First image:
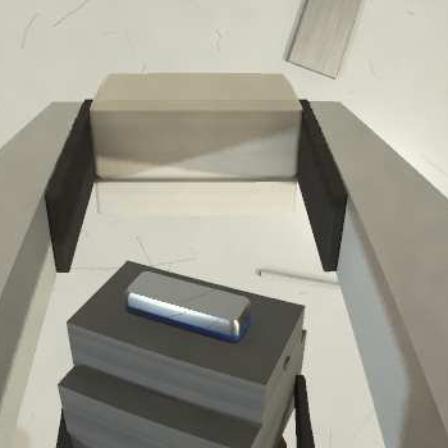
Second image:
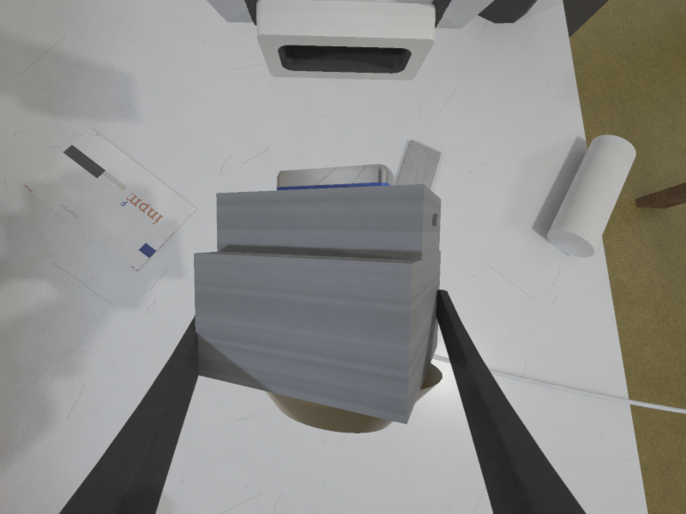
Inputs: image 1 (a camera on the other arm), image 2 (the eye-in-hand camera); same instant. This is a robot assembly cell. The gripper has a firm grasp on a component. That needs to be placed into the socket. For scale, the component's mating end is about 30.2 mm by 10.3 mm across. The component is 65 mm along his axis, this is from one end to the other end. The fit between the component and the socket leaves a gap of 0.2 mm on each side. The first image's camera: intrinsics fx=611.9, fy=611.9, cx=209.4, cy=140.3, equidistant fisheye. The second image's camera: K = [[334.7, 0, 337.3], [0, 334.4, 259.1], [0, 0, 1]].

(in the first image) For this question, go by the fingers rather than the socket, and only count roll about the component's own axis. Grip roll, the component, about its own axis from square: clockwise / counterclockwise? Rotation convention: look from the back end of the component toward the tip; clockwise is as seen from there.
Counterclockwise

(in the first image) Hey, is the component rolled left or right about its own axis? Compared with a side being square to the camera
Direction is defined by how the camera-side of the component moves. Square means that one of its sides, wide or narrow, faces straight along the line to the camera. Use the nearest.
Left

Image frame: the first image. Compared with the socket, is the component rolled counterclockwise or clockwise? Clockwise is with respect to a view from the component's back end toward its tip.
Counterclockwise

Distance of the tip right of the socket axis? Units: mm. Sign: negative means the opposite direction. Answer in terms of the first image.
-2.3

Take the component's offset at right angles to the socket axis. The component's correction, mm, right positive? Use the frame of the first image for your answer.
2.3 mm

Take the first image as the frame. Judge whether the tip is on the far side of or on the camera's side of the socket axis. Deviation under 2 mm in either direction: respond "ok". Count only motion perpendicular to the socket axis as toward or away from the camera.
ok

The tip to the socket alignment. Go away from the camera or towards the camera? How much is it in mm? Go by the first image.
Away, 0.2 mm
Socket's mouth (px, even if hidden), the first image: (196, 191)
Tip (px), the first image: (187, 295)
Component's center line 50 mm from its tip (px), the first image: (189, 429)
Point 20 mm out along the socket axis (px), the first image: (196, 267)
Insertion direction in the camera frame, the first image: [0.01, -0.92, -0.39]
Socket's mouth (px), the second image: (344, 60)
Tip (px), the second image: (334, 171)
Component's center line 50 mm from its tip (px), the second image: (331, 357)
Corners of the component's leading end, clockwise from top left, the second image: (276, 171), (382, 163), (392, 171), (295, 176)
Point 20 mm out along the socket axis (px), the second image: (343, 140)
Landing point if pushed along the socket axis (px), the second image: (335, 59)
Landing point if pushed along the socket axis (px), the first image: (185, 192)
